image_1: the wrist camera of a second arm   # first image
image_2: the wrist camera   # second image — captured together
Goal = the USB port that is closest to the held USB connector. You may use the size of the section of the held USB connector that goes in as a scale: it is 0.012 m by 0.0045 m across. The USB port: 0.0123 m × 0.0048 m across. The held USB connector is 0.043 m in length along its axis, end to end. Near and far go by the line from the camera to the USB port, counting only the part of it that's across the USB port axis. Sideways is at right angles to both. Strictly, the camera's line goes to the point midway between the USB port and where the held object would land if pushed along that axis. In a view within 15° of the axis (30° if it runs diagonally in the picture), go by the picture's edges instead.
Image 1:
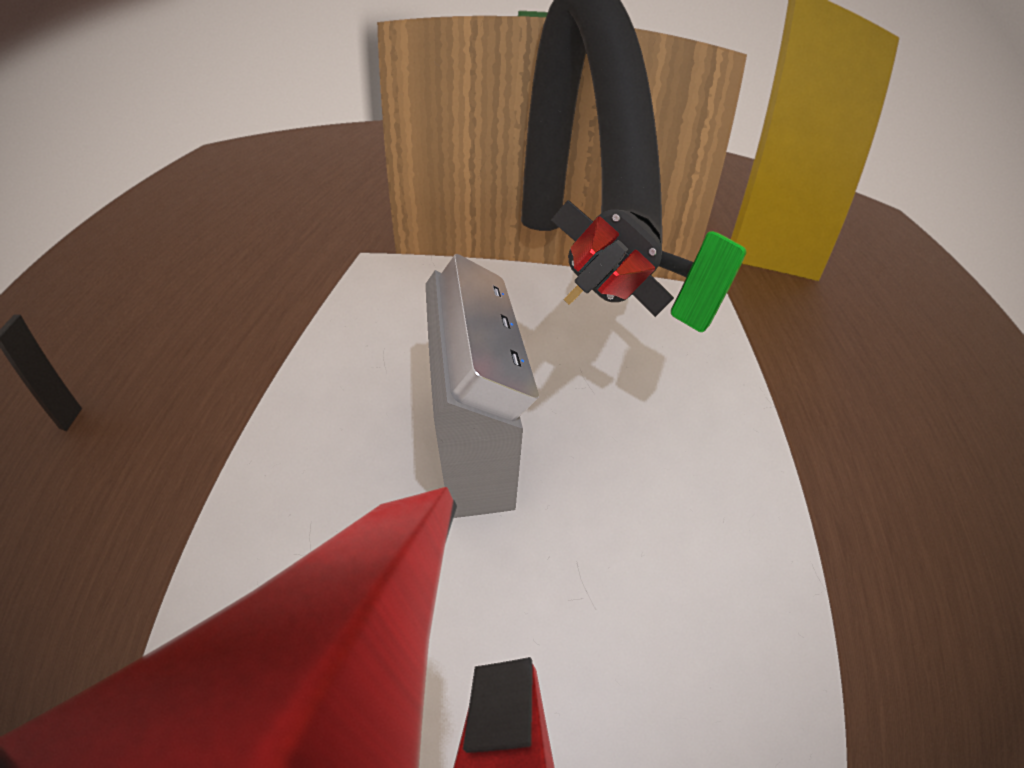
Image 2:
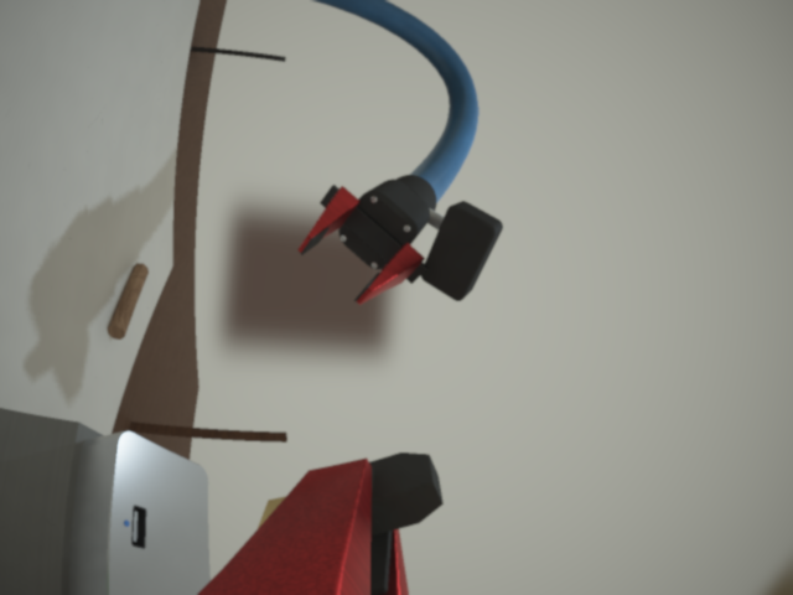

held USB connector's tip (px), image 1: (568, 299)
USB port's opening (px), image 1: (515, 358)
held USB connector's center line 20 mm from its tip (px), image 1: (593, 275)
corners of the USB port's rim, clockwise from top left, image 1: (510, 349), (516, 352), (520, 366), (514, 363)
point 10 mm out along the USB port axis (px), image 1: (525, 346)
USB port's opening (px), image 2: (139, 527)
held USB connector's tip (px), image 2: (266, 521)
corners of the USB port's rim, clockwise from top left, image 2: (134, 506), (145, 509), (144, 547), (132, 544)
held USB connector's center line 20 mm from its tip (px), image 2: (340, 505)
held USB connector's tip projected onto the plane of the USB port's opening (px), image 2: (137, 529)
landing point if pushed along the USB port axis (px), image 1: (516, 357)

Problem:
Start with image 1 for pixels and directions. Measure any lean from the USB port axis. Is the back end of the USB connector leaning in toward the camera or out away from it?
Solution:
toward

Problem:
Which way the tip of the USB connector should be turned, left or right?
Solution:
It should be turned to the right.

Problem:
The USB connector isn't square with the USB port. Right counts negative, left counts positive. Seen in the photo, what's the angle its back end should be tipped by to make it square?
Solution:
2°

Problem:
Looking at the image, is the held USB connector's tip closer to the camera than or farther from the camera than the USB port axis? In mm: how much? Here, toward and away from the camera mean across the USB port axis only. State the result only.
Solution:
1.0 mm farther

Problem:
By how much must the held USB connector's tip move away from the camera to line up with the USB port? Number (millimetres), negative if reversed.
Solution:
-1.0

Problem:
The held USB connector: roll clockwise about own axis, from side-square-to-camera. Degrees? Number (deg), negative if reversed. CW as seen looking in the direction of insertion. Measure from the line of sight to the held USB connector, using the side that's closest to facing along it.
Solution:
1

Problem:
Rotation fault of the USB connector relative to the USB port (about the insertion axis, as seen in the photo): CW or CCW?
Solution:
CW
